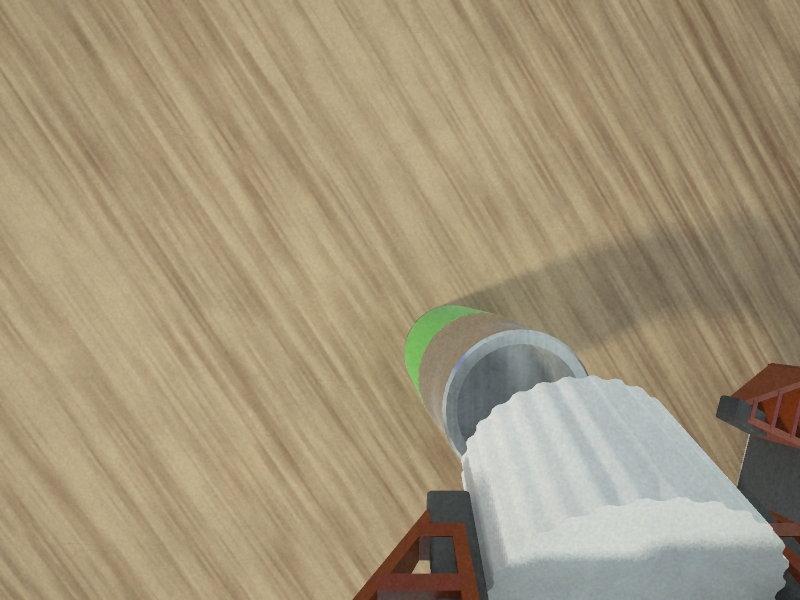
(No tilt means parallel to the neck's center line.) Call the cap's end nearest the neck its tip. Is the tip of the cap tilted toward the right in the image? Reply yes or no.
yes
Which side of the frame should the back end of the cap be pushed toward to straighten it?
Right
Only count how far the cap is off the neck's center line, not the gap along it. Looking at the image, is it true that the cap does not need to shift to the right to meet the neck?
Yes
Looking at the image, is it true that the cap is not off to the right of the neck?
No
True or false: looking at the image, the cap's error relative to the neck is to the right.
True
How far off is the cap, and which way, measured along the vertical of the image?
7.4 mm toward the bottom
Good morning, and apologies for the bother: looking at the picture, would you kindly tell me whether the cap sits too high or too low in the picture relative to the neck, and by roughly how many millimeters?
Too low, by 7.4 mm
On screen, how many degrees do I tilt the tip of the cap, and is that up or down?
23°, down
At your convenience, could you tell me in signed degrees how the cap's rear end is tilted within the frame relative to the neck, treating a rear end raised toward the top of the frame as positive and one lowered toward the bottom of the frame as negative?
-23°
